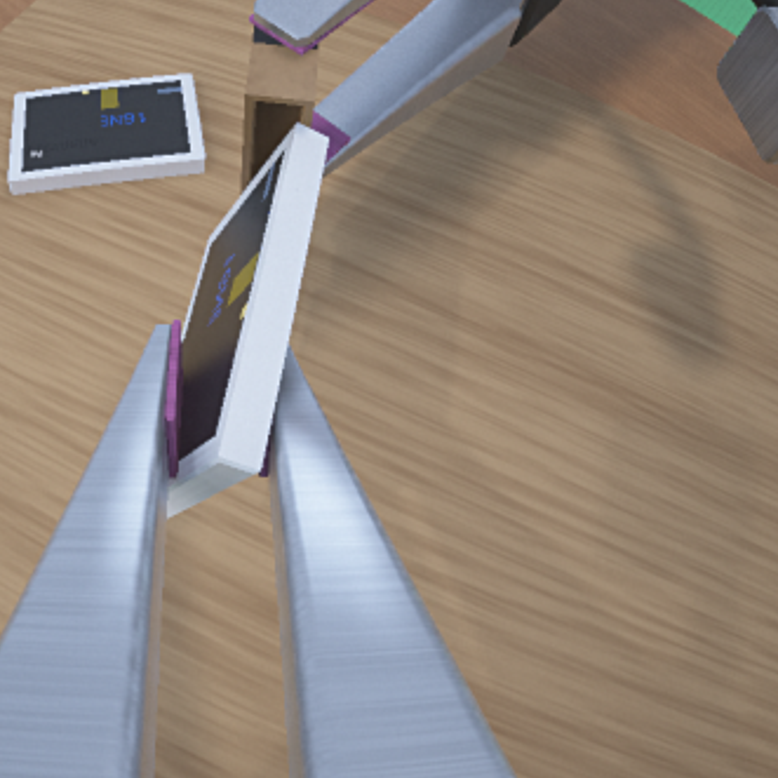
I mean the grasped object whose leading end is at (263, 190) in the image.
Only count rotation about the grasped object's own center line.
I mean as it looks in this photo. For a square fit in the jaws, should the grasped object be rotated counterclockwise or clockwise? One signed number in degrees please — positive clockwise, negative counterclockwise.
-22
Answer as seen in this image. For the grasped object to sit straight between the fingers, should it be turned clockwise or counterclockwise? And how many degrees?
counterclockwise, 22°
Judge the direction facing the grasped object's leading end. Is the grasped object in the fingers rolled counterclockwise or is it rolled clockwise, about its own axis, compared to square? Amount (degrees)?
counterclockwise, 22°
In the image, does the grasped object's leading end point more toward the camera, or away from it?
away
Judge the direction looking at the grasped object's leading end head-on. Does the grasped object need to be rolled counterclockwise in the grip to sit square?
no
